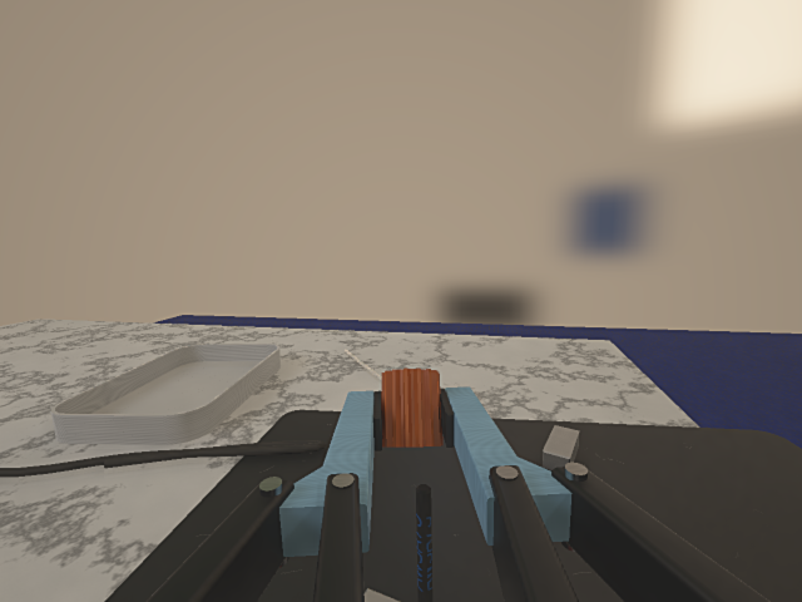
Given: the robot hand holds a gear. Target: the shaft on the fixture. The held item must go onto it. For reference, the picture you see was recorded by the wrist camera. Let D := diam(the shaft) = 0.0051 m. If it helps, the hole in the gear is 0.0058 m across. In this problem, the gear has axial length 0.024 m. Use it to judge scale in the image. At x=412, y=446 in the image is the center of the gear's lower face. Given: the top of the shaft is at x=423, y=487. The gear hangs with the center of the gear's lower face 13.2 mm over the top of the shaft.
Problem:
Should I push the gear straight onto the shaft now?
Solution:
Not yet. Swing the gear's top 29.4 degrees to the near side, pivoting on its bottom. Shift the gear 3 mm right and 2 mm to the near side. Then guide it straight on.
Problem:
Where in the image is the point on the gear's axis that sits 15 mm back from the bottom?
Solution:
x=410, y=399
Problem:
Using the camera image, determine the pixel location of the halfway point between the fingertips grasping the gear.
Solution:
x=410, y=404
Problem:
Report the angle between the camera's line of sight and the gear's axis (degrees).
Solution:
88.5
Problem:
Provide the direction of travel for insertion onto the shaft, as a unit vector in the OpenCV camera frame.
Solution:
[0.03, 0.98, 0.17]
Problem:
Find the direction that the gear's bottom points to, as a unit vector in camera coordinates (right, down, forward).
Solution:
[0.02, 0.94, -0.33]
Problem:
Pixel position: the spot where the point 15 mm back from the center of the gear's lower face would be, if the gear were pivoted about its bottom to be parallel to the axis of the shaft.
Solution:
x=411, y=403
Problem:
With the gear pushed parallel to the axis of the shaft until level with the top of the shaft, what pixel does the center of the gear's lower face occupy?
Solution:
x=412, y=482
